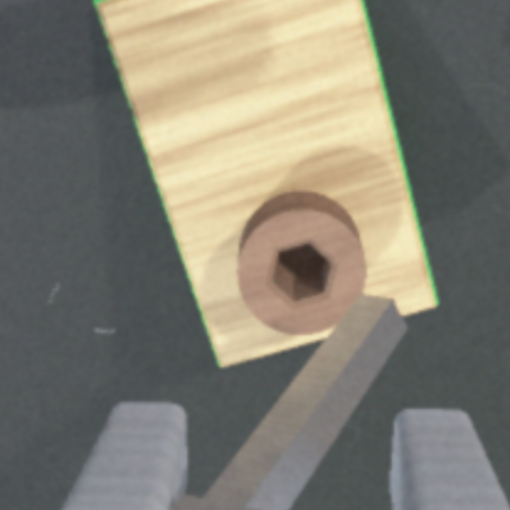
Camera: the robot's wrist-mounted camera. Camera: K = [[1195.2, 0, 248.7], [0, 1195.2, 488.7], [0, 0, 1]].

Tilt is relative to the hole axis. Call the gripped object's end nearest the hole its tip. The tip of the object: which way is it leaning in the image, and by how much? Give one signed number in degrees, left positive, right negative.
-22°
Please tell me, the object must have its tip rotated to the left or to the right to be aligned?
To the left.
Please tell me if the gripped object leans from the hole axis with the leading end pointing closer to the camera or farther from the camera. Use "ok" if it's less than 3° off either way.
ok
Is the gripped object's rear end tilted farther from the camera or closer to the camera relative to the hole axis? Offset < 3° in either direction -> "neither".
neither
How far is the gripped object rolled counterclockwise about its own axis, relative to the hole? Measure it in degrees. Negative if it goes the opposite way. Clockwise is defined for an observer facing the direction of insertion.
-18
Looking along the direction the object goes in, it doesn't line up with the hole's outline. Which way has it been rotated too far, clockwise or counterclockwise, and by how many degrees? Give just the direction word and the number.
clockwise 18
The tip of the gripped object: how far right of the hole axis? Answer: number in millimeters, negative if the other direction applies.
10.5
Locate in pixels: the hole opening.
(301, 274)
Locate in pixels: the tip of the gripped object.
(376, 320)
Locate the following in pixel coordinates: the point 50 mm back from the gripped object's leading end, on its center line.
(254, 492)
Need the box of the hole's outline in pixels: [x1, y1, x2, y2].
[272, 245, 331, 302]
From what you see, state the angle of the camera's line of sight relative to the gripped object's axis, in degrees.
29°
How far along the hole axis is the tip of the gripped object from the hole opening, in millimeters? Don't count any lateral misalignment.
24.0 mm
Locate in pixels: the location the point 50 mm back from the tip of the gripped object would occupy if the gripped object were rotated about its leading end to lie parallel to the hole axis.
(412, 472)
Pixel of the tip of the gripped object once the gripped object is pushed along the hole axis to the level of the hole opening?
(365, 272)
